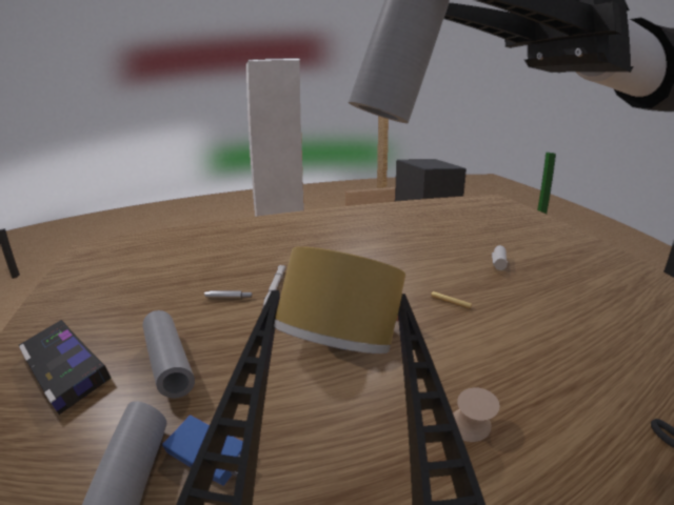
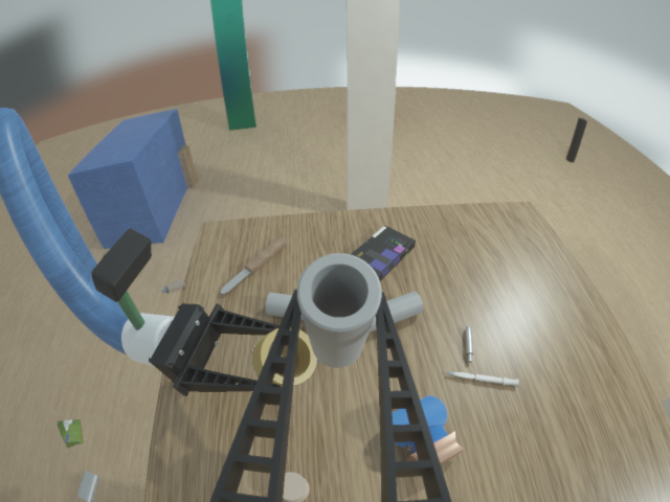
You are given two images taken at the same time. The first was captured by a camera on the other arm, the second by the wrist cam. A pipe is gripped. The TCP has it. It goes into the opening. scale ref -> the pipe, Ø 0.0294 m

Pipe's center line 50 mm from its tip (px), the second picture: (338, 317)
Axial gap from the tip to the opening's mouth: 70.9 mm
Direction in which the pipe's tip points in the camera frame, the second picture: [0.00, 0.47, 0.88]
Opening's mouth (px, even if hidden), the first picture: (348, 262)
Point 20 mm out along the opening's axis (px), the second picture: (299, 353)
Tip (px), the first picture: (378, 112)
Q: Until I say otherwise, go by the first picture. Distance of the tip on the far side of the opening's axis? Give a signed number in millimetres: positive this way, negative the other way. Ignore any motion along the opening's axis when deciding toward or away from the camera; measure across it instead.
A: +3.5
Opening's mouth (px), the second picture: (289, 356)
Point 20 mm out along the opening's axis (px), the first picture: (359, 213)
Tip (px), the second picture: (337, 342)
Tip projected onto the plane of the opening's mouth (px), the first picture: (345, 262)
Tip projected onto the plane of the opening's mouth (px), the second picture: (294, 356)
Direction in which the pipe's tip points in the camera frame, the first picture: [-0.31, 0.90, 0.30]
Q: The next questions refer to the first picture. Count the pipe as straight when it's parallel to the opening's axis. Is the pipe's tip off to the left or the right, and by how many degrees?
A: The left, 7°
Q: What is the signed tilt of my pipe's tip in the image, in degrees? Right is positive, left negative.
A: -7°
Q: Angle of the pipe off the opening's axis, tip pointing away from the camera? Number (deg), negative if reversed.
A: +26
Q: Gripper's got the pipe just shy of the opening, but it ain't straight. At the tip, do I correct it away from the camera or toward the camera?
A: Toward
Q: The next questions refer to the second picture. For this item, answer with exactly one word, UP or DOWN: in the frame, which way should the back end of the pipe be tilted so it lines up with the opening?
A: DOWN
